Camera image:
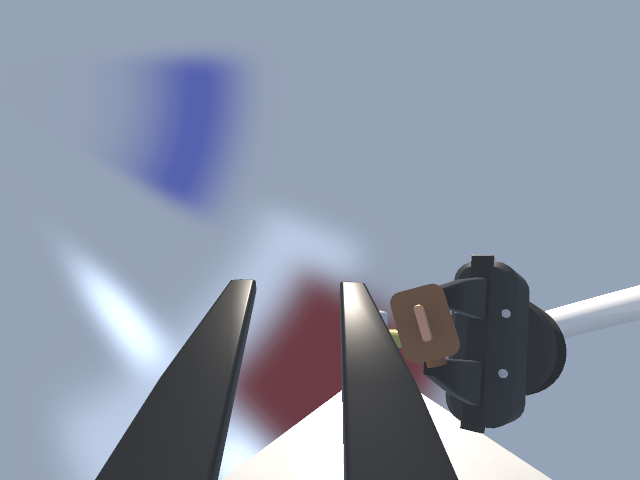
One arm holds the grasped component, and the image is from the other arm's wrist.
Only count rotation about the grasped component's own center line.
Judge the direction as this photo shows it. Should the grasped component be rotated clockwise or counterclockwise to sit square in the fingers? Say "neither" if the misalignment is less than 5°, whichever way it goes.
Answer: Clockwise
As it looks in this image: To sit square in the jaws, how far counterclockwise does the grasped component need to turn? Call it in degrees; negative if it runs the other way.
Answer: -21
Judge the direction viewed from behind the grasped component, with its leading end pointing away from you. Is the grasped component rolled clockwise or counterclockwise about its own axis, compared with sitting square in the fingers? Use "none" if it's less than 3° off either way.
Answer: Clockwise
